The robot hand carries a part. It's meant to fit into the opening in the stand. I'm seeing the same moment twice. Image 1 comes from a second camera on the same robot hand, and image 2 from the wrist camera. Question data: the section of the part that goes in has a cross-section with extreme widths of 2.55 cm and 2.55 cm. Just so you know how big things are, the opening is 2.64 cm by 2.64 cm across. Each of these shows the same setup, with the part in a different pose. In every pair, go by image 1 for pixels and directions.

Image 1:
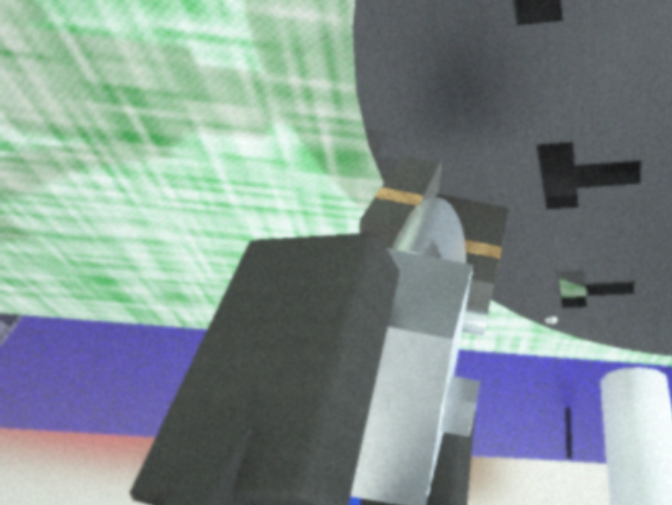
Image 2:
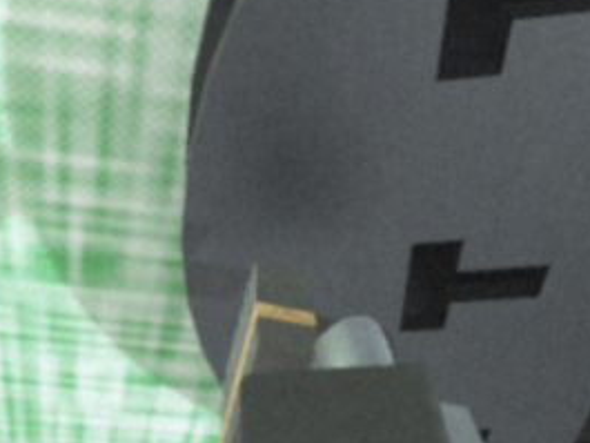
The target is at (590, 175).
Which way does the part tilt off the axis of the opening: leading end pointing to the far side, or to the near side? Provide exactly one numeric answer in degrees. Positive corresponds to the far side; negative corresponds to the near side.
+21
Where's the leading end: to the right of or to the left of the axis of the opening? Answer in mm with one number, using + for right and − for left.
-34.2
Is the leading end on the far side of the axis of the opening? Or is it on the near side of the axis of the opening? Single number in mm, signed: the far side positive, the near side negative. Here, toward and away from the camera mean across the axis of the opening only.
-4.1
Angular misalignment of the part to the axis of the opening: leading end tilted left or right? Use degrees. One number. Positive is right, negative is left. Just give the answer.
+3

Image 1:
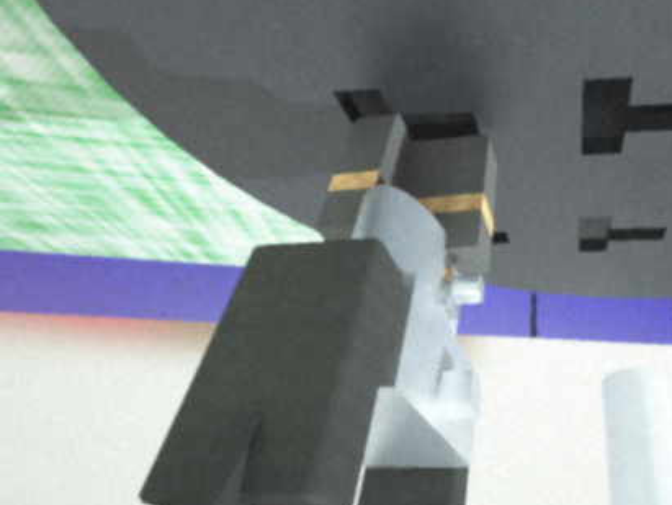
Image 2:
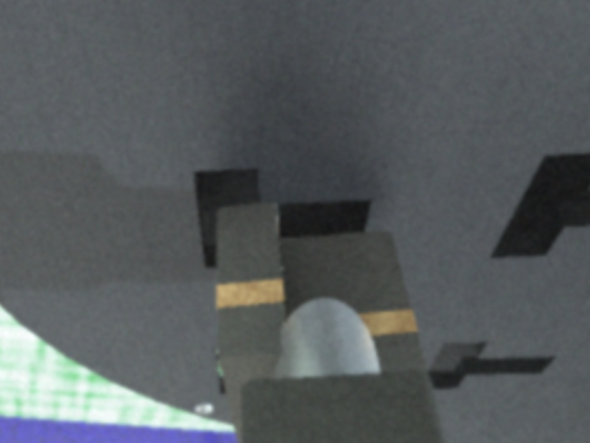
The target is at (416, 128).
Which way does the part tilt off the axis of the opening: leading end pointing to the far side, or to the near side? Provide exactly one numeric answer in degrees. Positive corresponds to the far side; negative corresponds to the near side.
+11
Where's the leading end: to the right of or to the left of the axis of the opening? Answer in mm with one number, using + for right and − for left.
+4.9
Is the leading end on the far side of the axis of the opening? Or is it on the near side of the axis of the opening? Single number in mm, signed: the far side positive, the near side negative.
+2.8
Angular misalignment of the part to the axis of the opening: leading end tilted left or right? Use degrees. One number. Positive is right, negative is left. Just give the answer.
+4
